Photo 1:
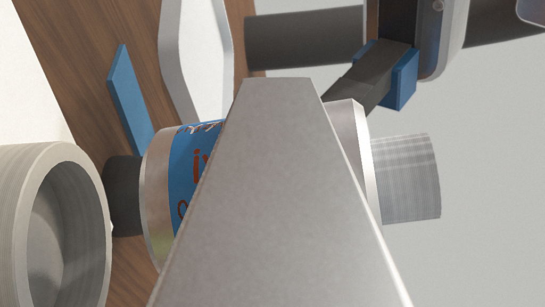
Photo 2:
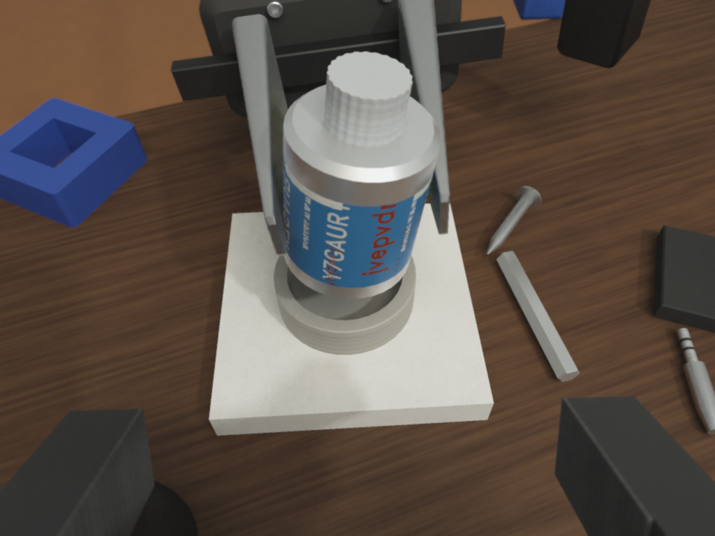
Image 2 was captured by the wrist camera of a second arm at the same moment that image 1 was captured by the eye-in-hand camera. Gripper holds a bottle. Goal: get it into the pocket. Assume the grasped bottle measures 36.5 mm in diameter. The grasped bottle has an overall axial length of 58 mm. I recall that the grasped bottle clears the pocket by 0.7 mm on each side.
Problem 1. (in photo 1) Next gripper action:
Swing the bottle's back end 4 deg toward the bottom of the picture and 6 deg away from the viewer, pivoting on its leading end. Shift the bottle 7.1 mm toward the bottom of the picture and 5.1 mm toward the viewer. Then push it straight in.
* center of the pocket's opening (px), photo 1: (72, 248)
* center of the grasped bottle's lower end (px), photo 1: (169, 210)
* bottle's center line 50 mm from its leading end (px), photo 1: (395, 179)
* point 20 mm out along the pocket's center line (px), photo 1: (163, 243)
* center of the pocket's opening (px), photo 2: (344, 271)
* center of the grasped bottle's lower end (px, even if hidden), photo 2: (346, 252)
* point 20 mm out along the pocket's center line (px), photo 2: (342, 230)
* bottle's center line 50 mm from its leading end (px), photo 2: (366, 105)
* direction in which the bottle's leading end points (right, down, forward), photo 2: [-0.10, 0.63, 0.77]
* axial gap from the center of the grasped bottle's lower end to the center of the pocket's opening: 20.1 mm
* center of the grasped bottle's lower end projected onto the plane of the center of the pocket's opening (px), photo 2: (348, 293)
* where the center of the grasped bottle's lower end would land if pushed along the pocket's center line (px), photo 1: (82, 215)
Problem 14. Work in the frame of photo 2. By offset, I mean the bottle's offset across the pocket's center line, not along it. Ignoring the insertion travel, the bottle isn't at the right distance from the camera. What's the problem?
It's too close to the camera.
